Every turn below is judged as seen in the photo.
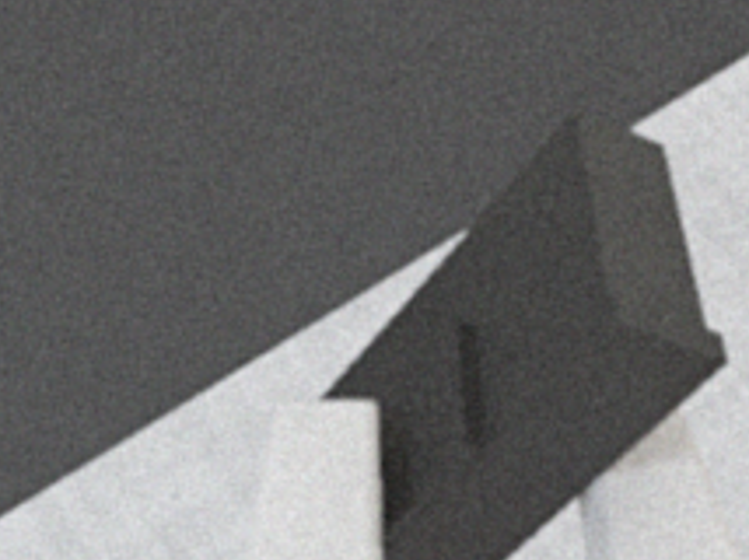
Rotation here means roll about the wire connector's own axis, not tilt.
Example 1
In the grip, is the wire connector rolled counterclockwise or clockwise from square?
Clockwise
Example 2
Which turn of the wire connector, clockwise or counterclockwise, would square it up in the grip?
Counterclockwise
